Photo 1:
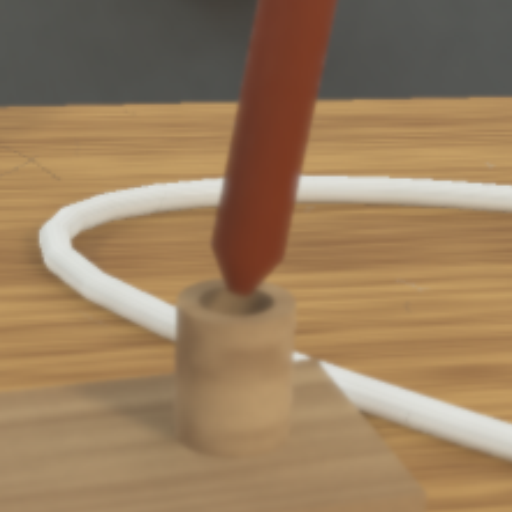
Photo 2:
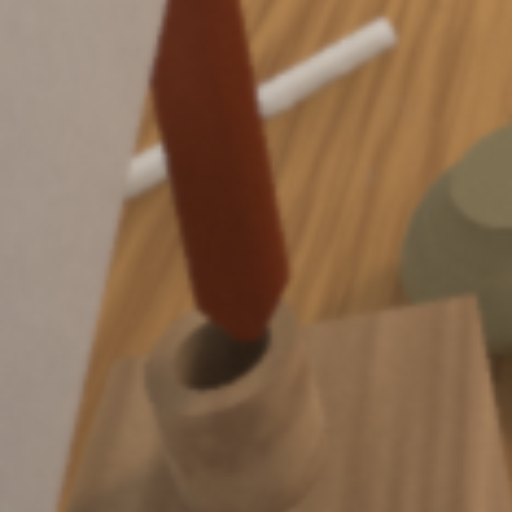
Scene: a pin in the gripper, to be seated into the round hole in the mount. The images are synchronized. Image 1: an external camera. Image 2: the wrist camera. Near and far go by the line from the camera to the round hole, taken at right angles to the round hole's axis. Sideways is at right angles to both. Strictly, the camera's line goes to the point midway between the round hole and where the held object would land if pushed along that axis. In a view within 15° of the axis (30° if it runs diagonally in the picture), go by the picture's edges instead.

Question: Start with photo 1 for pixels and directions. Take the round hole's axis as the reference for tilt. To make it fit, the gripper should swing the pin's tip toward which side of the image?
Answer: Right
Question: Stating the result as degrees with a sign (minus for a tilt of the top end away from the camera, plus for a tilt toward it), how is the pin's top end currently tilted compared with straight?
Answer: -2.8°
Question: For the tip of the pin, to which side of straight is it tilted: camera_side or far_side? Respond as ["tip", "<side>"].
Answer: ["tip", "camera_side"]
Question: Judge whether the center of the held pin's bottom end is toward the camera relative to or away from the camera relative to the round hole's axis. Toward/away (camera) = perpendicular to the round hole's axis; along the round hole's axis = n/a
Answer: Toward
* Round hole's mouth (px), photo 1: (236, 301)
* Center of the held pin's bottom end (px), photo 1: (239, 291)
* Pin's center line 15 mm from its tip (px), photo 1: (270, 138)
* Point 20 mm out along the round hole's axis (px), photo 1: (244, 98)
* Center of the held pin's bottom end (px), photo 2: (251, 330)
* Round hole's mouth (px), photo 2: (222, 349)
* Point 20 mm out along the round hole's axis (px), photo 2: (166, 154)
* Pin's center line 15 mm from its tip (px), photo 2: (218, 163)
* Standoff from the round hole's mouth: 2.1 mm
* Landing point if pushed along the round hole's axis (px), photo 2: (257, 350)
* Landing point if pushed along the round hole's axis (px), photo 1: (238, 312)
